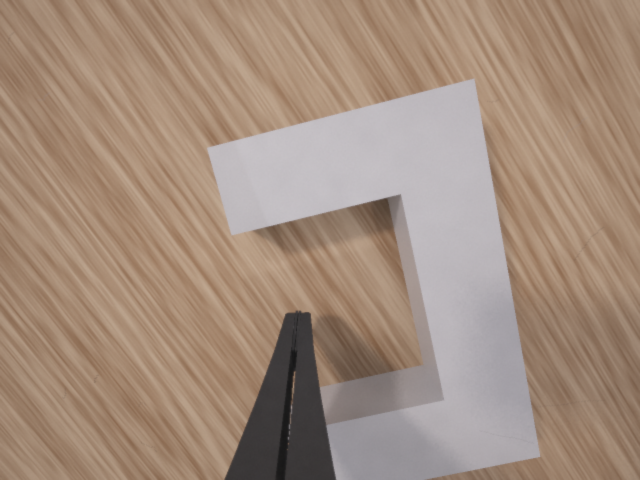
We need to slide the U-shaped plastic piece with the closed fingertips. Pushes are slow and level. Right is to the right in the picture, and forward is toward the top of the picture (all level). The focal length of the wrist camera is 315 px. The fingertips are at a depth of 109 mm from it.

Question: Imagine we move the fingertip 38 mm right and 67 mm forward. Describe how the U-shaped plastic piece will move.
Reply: It slides, and turns clockwise by about 20° (seen from above).

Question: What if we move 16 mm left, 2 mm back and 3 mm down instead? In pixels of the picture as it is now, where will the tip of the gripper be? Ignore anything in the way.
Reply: (255, 321)

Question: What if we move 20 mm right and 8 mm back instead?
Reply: (355, 342)

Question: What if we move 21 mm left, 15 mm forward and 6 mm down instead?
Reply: (242, 273)

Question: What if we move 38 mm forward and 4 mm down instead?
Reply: (299, 208)
